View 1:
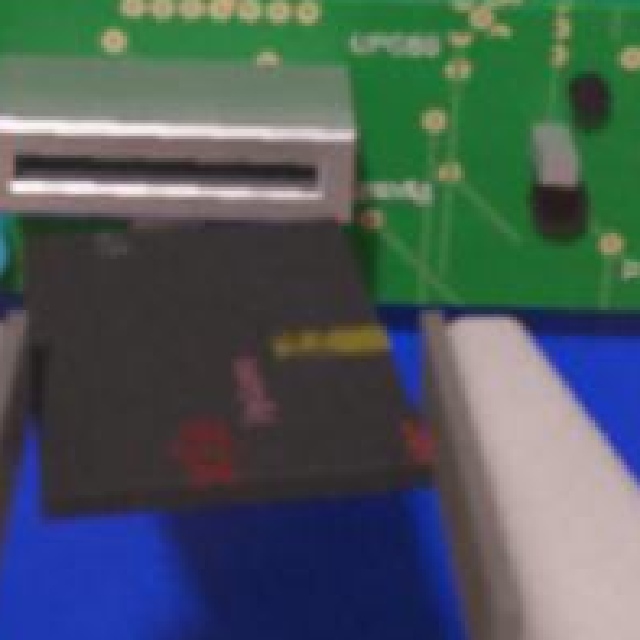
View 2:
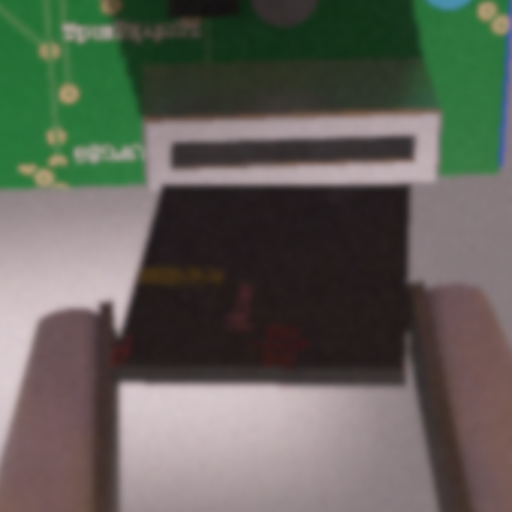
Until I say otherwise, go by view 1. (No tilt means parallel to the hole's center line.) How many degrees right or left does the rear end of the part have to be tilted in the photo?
8° left.
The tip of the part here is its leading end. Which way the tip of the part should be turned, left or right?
It should be turned to the right.
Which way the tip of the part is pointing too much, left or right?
It points too much to the left.
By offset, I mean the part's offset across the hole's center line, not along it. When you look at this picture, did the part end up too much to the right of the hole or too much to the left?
right
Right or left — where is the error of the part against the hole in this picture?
Right
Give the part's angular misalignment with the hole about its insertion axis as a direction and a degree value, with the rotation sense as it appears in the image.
anticlockwise 2 deg
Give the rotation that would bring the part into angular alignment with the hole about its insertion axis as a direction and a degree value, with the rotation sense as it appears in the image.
clockwise 2 deg
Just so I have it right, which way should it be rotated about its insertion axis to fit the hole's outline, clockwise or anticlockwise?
Clockwise
